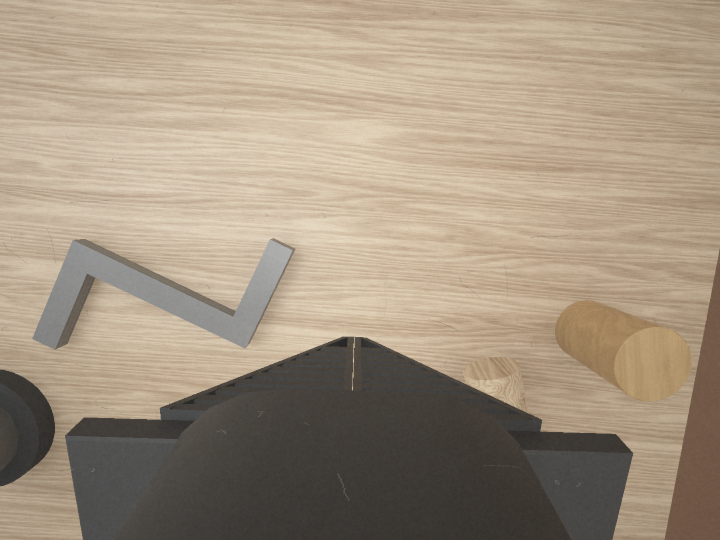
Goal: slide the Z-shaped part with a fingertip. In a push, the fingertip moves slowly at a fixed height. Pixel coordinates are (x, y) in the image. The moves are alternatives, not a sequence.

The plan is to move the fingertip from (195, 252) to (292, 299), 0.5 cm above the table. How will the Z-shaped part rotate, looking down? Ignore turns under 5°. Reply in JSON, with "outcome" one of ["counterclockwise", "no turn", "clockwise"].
{"outcome": "clockwise"}

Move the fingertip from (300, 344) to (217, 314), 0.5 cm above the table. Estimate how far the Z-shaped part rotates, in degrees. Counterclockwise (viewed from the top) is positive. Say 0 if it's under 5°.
0

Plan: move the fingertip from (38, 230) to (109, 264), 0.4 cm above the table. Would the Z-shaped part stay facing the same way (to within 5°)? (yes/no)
yes

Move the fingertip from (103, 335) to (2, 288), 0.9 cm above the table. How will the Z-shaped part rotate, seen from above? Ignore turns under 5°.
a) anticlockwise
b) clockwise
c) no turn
b

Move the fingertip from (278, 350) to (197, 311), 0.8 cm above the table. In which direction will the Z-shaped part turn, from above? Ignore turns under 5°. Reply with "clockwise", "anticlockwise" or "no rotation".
no rotation

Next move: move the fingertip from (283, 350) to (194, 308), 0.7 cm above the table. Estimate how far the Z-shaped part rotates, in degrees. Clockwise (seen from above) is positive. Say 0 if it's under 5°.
0

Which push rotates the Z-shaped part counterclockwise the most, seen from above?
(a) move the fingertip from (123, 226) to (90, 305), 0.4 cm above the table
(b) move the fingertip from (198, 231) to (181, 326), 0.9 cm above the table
(a)

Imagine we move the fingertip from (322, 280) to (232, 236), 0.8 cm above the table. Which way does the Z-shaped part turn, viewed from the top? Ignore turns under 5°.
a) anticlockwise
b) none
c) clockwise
a

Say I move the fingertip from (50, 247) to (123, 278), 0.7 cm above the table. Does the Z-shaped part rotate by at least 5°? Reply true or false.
false
